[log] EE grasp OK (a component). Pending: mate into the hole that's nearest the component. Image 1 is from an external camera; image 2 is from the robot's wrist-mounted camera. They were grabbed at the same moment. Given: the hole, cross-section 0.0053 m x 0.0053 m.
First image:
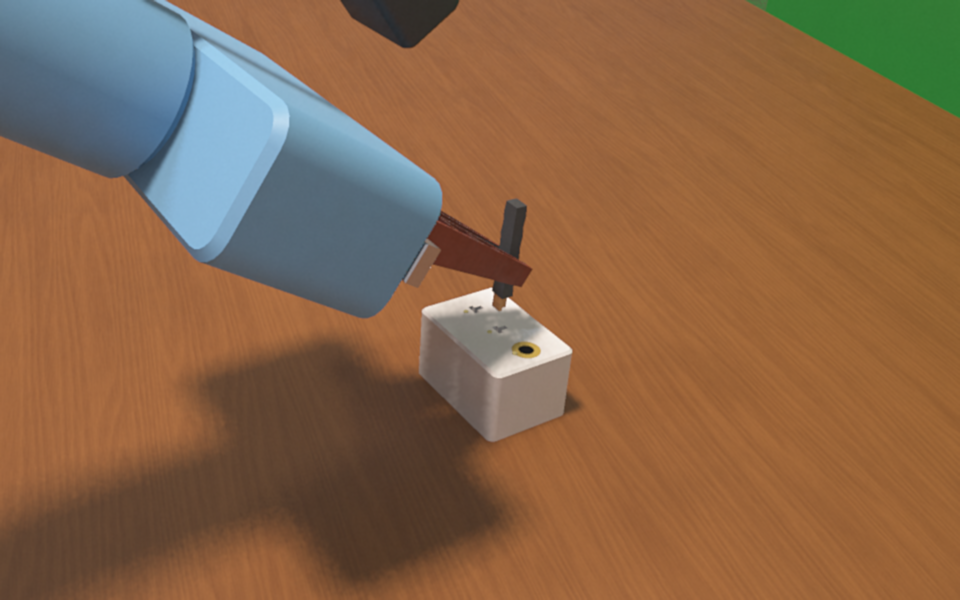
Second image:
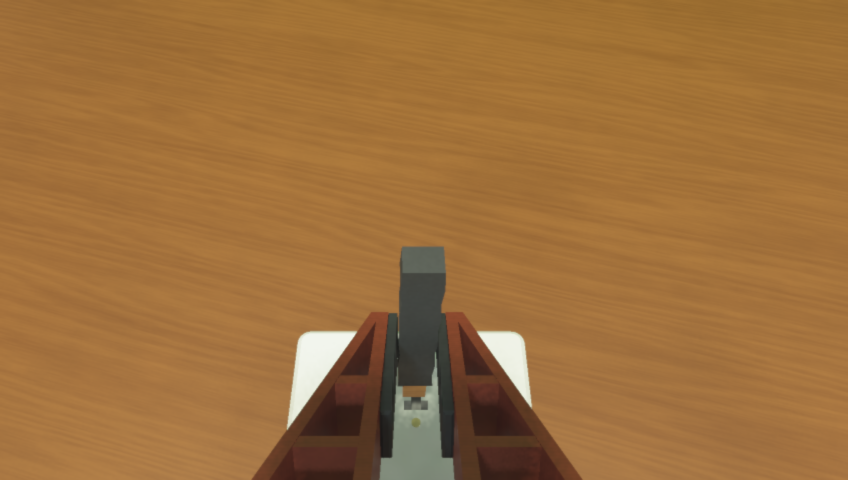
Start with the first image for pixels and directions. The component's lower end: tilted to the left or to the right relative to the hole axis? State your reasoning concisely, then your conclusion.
Lower end at (499, 307)
30 mm back along its center line: (510, 240)
If it were straight, that would be at (506, 239)
The difference has a component of 4.3 px to the right
At about 2.68 px/mm, that's 4.3 / 2.68 = 1.6 mm
Its upper end leans asin(1.6 / 30) = 3° that way, so its lower end points to the left
Answer: Left
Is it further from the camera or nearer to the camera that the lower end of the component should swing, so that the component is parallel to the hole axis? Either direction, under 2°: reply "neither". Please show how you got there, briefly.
If it were straight, the component would be seen about 58° from end-on
It's seen about 58° from end-on
Its upper end leans 58 - 58 = 0°
Answer: neither
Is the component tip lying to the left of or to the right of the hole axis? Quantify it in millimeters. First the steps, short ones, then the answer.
Lower end at (499, 307), hole at (500, 328)
Gap along the axis ≈ 9.9 mm
Pushed straight in, it lands at (497, 328)
Its miss has a component of 3.1 px to the left
Scale that way ≈ 2.55 px/mm
Offset = 3.1 / 2.55 = 1.2 mm
Answer: Left, 1.2 mm
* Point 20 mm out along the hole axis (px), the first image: (505, 285)
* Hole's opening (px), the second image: (416, 398)
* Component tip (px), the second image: (413, 386)
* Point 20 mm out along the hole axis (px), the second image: (416, 362)
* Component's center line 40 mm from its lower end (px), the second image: (421, 280)
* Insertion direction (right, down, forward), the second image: [0.00, 0.57, 0.82]
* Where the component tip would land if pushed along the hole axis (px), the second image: (413, 403)
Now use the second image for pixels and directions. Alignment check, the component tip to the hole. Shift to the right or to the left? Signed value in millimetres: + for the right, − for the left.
0.6
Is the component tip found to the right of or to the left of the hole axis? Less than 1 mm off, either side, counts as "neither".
neither
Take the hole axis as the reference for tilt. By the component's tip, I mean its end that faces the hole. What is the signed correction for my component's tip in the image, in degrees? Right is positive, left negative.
2°
